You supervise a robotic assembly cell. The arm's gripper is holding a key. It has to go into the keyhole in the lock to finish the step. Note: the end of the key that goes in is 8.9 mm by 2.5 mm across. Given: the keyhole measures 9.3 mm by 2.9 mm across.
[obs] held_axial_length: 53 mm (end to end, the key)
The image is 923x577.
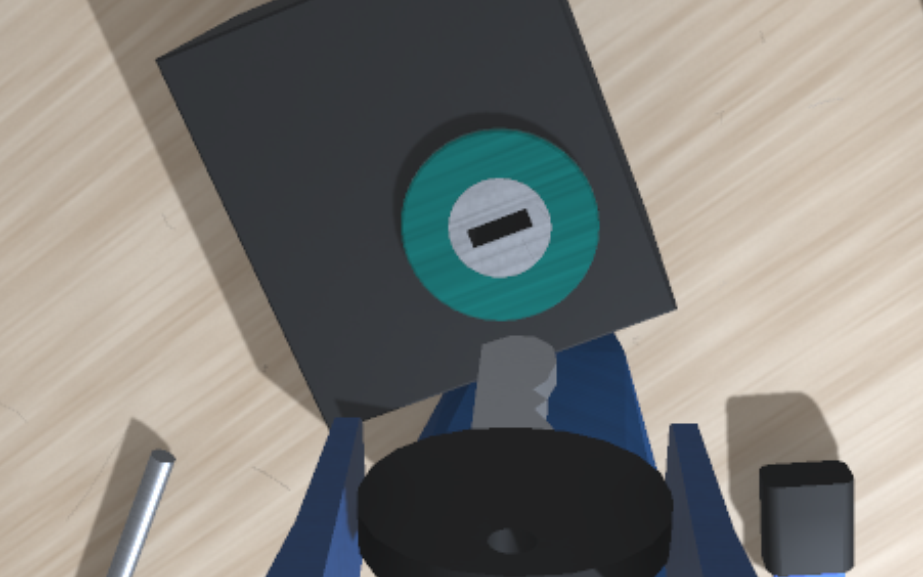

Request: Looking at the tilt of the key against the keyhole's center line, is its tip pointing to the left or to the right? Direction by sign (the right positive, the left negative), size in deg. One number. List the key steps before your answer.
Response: Tip at (521, 346)
30 mm back along its center line: (516, 462)
If it were straight, that would be at (519, 461)
The difference has a component of 2.6 px to the left
At about 10.75 px/mm, that's 2.6 / 10.75 = 0.2 mm
Its back end leans asin(0.2 / 30) = 0° that way
Answer: 0
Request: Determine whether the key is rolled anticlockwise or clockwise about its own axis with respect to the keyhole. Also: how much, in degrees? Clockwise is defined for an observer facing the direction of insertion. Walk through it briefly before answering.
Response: Across its tip, its midline runs from (510, 346) to (533, 346)
Matched to the keyhole, that would run from (511, 350) to (532, 342)
So it's rolled about 22° clockwise
Answer: clockwise, 22 degrees
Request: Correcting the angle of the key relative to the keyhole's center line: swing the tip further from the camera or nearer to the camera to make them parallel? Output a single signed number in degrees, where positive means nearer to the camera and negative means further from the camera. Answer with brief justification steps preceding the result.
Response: If it were straight, the key would be seen about 21° from end-on
It's seen about 21° from end-on
Its back end leans 21 - 21 = 0°
Answer: 0
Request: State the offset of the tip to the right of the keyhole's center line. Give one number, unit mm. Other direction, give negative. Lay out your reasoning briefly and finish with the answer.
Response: Tip at (521, 346), keyhole at (499, 228)
Gap along the axis ≈ 41.9 mm
Pushed straight in, it lands at (524, 243)
Its miss has a component of 25.3 px to the right
Scale that way ≈ 6.89 px/mm
Offset = 25.3 / 6.89 = 3.7 mm
Answer: 3.7
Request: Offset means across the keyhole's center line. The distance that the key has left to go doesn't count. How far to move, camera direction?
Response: 2.0 mm toward the camera.
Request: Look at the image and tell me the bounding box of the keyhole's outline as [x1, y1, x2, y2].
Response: [466, 208, 533, 248]
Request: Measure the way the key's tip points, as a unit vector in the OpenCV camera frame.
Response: [0.04, -0.30, 0.95]
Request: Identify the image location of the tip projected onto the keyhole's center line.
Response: (490, 327)
